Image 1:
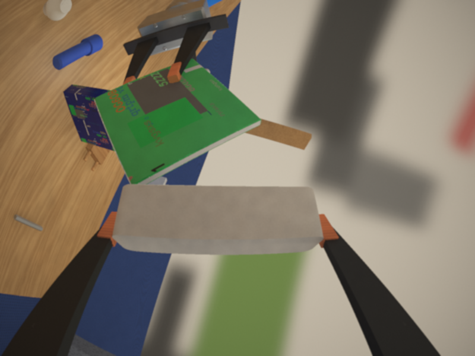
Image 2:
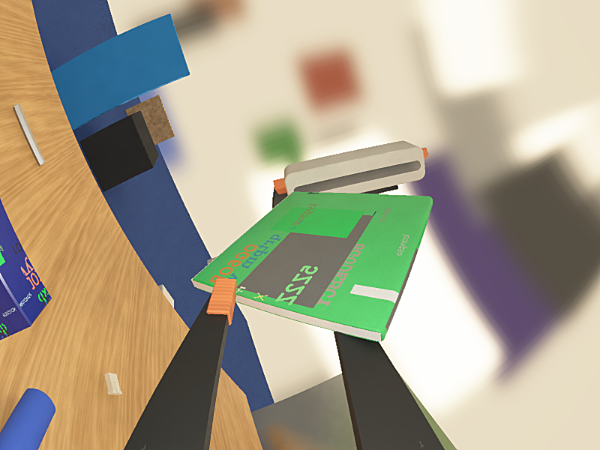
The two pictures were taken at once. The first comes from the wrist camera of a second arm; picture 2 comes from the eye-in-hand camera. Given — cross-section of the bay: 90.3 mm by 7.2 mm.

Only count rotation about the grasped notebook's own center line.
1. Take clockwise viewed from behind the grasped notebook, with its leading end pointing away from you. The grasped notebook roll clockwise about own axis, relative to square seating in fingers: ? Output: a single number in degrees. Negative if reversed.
-18

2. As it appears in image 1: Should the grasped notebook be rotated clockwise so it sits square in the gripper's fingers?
no

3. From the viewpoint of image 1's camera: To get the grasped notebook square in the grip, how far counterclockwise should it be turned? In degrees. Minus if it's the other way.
18

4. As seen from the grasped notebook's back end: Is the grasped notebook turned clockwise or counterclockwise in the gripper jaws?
counterclockwise
